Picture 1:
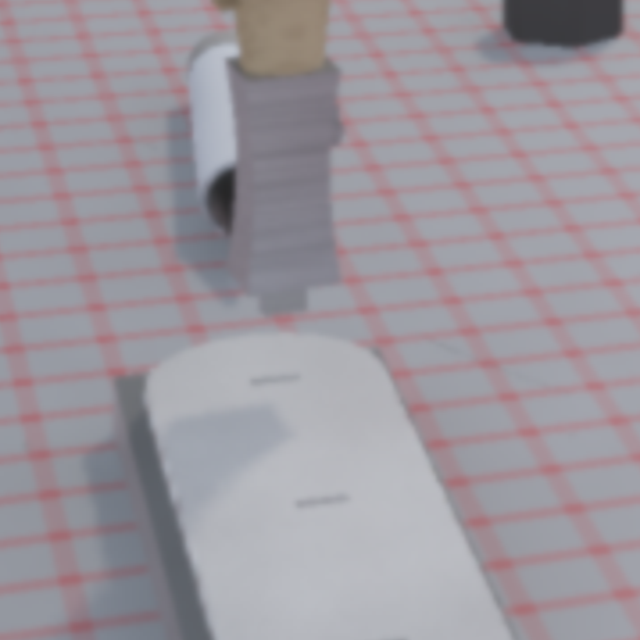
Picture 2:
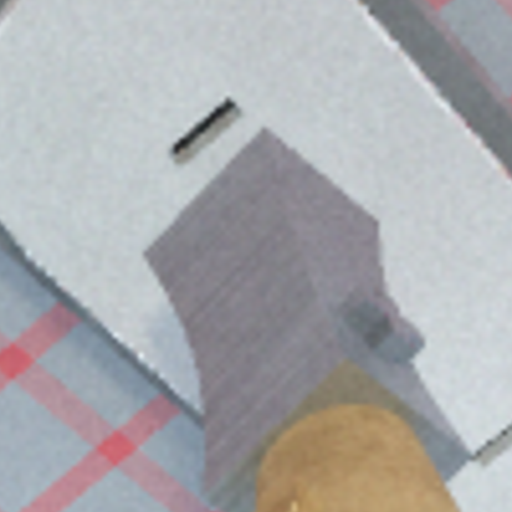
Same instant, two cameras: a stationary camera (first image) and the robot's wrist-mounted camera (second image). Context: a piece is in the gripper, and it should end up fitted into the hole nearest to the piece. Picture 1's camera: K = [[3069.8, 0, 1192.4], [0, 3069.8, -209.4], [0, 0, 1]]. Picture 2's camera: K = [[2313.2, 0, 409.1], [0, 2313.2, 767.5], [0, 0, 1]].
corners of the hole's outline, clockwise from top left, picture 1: [249, 379], [297, 374], [300, 379], [251, 384]
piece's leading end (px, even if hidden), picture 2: [249, 201]
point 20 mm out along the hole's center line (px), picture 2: [248, 268]
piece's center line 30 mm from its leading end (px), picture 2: [324, 431]
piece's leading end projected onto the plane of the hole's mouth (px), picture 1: [284, 382]
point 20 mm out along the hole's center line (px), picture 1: [274, 240]

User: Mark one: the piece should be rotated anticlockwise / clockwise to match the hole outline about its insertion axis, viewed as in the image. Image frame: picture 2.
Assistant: clockwise
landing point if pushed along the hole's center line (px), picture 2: [228, 136]
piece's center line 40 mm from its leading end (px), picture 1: [282, 28]
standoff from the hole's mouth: 10.1 mm
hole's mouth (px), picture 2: [204, 133]
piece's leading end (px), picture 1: [284, 312]
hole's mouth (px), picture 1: [274, 379]
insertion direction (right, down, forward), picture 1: [-0.06, 0.98, 0.21]
